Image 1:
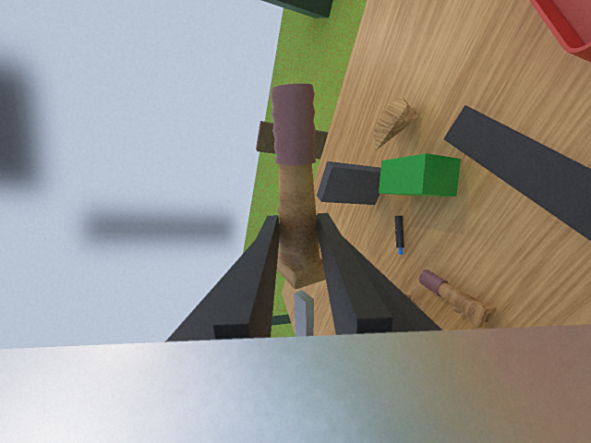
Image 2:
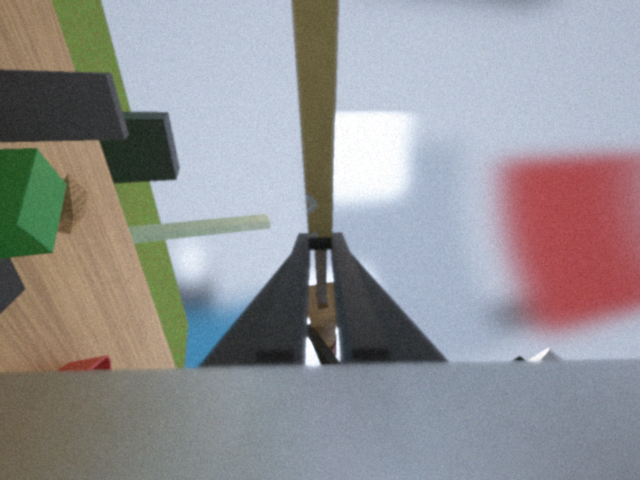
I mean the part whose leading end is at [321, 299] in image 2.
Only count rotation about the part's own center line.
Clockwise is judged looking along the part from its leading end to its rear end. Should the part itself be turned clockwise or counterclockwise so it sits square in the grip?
Counterclockwise
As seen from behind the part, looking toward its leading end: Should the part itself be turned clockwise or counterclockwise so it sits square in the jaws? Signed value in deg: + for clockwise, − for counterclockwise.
26
